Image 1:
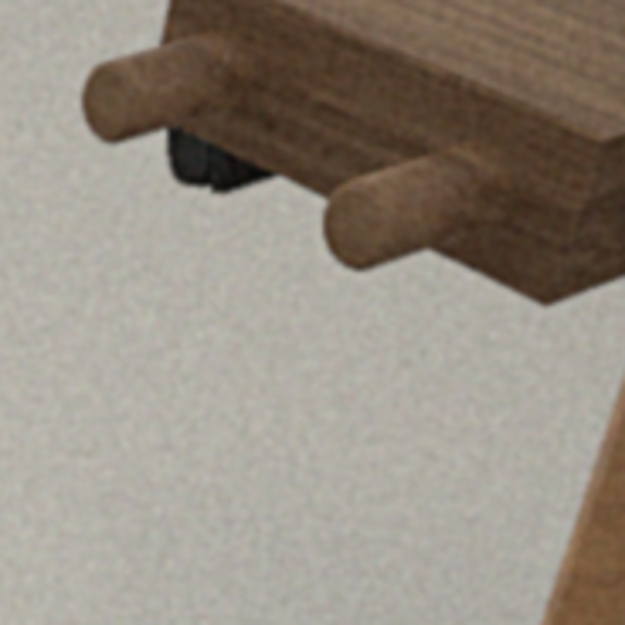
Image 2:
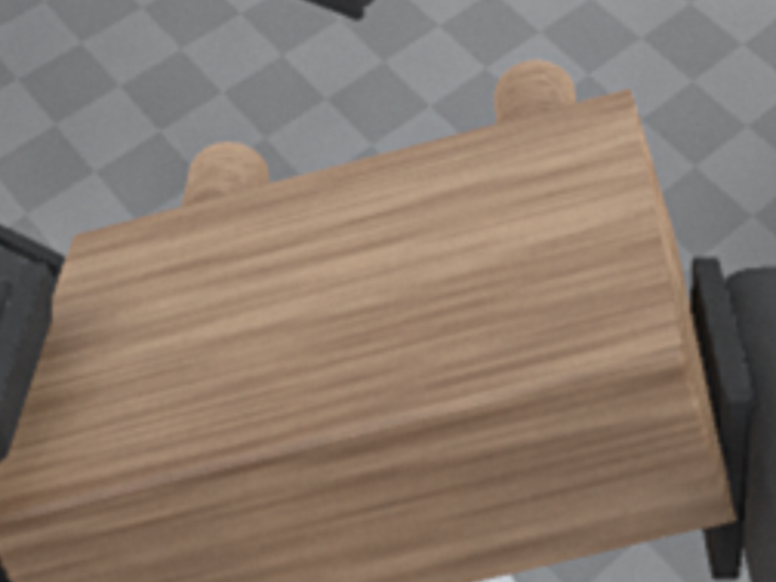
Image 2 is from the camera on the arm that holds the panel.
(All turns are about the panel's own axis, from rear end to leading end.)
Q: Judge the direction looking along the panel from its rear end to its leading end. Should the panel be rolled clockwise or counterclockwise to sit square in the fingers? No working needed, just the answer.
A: Clockwise
